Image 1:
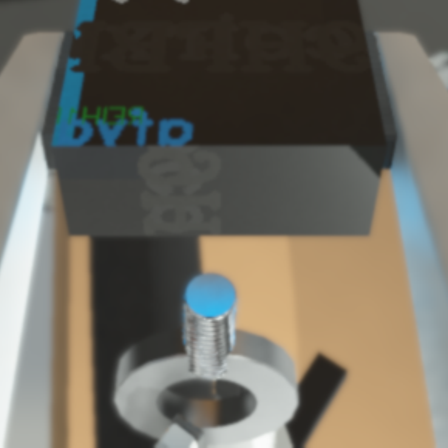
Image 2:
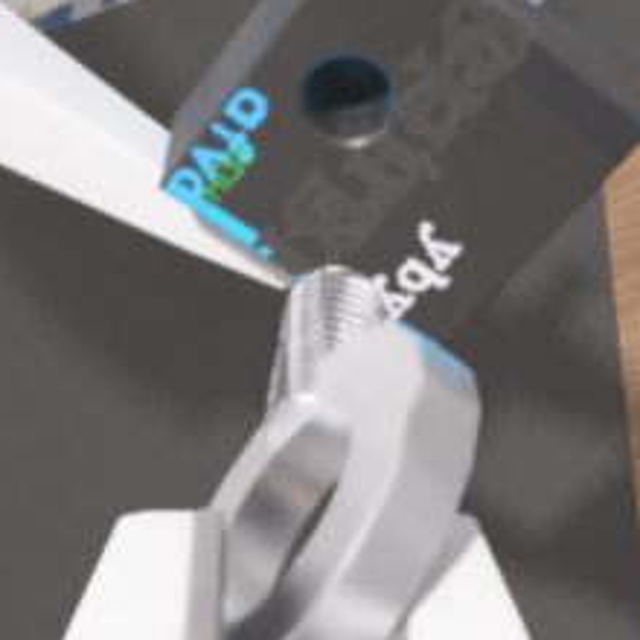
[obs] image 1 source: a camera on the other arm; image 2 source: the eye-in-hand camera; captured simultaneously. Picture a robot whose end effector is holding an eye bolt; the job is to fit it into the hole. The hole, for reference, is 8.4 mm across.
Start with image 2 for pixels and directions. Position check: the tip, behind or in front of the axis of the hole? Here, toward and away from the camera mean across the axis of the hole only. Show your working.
Image 2: tip at (336, 307), hole at (348, 101)
Image 1: tip at (210, 294), hole at (233, 175)
Let g be the gap along the axis, d the offset away from image 2's camera, and s the offset to the right in image 2
s ≈ -0.2 mm
In image 2 it looks 16.1 mm out along the axis: 0.43 g + 0.9 d = 16.1
In image 1 it looks 17.1 mm out along the axis: 0.62 g - 0.43 d - 0.66 s = 17.1
Solving: g = 29.9 mm, d = 3.6 mm
Answer: behind
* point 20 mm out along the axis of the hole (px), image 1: (232, 267)
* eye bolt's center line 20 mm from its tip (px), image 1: (207, 366)
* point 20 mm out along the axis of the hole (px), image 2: (343, 208)
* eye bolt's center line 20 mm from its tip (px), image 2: (315, 463)
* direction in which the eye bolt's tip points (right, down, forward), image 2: [0.05, -0.62, 0.78]
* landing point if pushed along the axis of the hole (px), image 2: (344, 135)
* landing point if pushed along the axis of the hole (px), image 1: (208, 163)

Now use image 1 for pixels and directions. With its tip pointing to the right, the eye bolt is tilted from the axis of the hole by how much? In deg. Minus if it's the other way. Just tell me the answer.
2

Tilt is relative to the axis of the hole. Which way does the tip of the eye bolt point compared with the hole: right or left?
Right
